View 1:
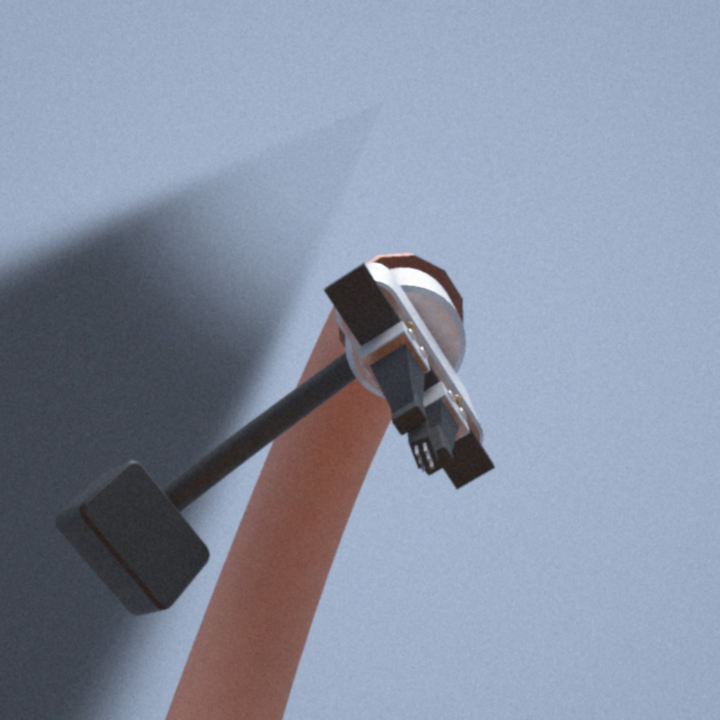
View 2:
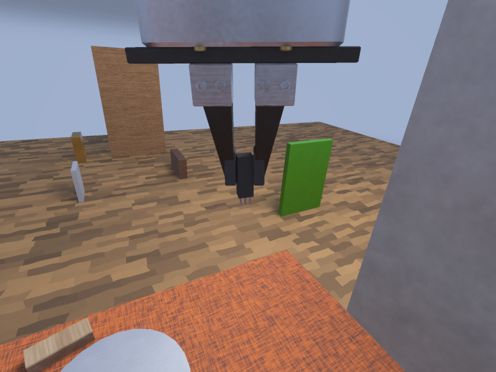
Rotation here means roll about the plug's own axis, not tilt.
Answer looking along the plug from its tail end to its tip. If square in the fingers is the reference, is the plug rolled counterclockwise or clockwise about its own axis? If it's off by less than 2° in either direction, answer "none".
counterclockwise
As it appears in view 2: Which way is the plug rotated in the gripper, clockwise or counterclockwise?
counterclockwise
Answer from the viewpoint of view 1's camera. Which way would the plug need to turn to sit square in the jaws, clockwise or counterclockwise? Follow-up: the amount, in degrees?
counterclockwise, 13°
